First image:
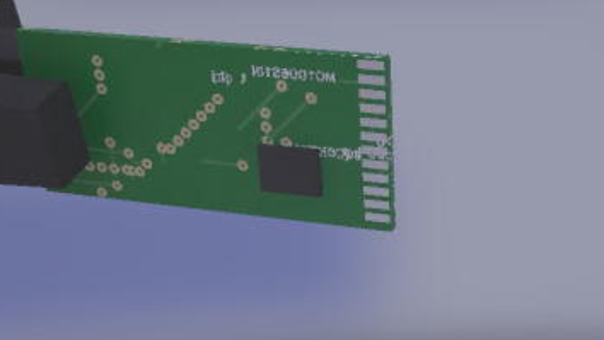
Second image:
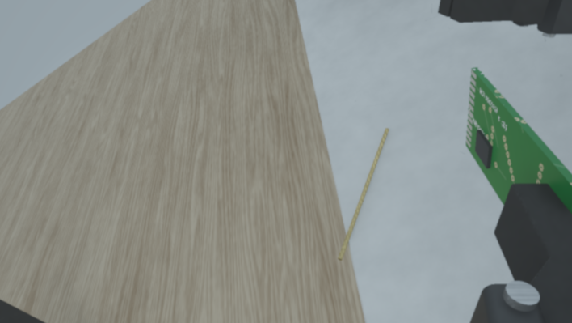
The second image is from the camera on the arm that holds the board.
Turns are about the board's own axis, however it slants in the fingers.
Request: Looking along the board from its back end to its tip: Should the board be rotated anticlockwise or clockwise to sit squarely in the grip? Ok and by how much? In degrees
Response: 10.3 degrees clockwise
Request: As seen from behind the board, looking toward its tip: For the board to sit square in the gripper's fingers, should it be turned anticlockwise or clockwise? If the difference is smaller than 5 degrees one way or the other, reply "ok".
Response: clockwise
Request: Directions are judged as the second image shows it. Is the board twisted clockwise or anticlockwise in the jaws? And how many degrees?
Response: 10.3 degrees anticlockwise
